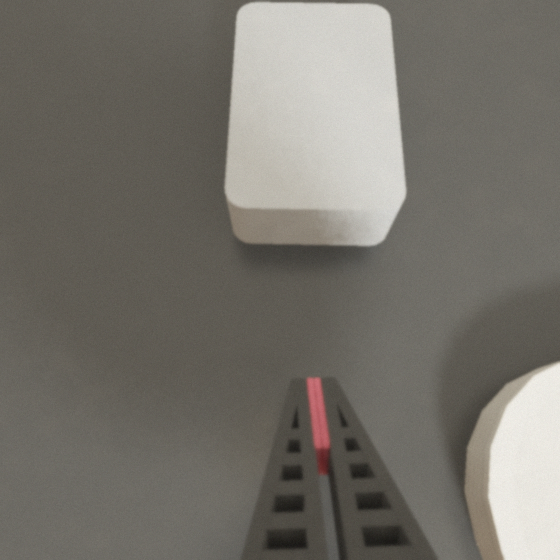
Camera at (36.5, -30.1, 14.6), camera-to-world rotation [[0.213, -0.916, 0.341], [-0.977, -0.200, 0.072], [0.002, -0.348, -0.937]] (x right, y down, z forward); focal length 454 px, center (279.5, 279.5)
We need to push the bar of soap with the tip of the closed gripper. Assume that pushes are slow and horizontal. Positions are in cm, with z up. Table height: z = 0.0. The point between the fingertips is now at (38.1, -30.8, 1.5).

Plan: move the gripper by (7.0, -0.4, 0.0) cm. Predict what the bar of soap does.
It slides, and turns counterclockwise by about 10° (seen from above).

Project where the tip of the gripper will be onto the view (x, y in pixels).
(362, 184)

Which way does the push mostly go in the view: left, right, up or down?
up
